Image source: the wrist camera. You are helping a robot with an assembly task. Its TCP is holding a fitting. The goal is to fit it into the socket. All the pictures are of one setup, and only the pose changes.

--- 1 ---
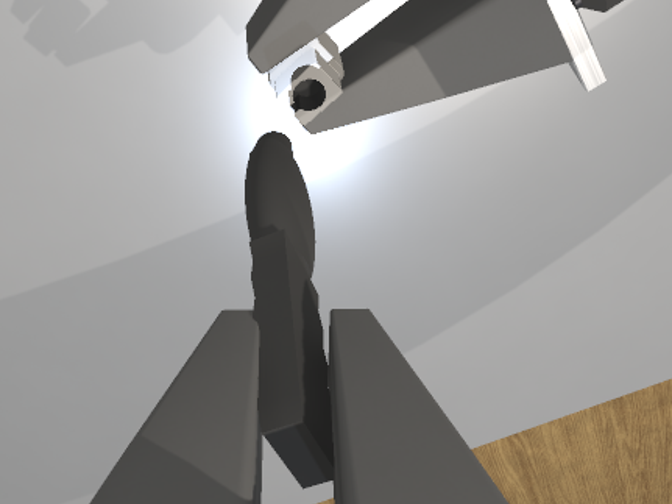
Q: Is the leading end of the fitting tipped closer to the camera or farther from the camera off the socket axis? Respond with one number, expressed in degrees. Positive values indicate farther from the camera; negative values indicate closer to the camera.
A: 0
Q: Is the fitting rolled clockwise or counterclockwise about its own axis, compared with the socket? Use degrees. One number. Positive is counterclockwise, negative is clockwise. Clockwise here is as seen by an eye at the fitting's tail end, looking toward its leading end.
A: -20
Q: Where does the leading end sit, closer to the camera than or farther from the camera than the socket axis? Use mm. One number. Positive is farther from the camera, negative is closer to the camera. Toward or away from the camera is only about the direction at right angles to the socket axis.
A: -4.7
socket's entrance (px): (309, 95)
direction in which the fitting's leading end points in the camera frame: [-0.08, -0.75, 0.66]

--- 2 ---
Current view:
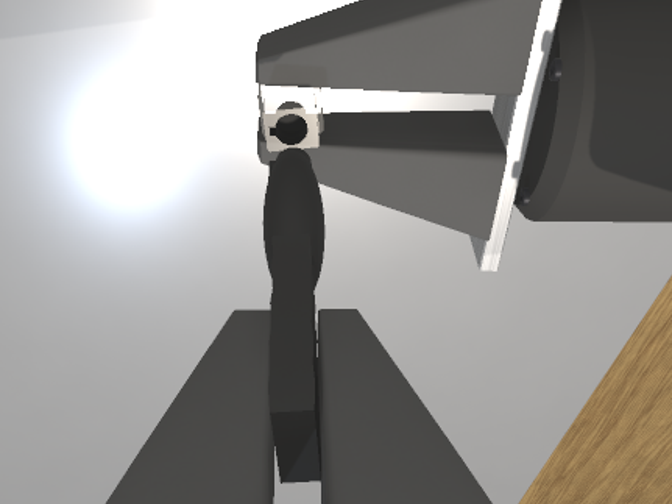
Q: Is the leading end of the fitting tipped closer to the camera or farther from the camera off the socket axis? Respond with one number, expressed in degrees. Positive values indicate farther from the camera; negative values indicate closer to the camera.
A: 0
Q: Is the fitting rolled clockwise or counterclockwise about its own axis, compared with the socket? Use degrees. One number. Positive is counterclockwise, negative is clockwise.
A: -1
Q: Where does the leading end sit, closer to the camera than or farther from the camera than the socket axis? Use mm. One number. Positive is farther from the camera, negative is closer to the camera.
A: -4.8
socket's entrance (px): (291, 129)
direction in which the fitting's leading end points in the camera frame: [-0.02, -0.70, 0.71]

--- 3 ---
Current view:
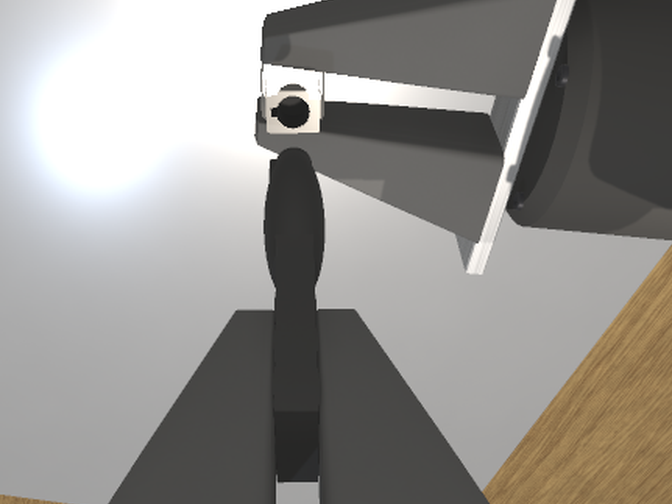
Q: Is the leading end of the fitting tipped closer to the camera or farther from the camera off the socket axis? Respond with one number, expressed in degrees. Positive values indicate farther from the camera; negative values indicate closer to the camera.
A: 0
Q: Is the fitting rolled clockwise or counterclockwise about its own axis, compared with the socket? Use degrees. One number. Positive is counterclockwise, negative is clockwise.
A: 0
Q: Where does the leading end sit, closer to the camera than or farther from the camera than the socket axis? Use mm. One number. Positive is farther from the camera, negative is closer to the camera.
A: 0.0
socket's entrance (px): (293, 112)
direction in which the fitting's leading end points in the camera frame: [-0.02, -0.70, 0.71]

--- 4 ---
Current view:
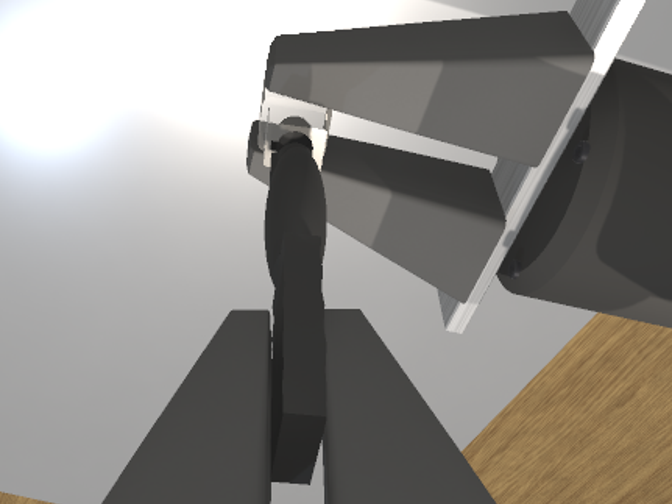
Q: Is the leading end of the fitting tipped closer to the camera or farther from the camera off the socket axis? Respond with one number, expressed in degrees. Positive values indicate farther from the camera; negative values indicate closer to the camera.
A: 0
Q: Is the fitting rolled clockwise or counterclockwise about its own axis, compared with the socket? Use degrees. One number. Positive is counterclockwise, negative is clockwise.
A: 0
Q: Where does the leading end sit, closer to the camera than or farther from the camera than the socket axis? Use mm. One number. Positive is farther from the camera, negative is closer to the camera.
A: 0.0
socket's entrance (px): (294, 148)
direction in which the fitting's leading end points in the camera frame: [-0.01, -0.72, 0.70]
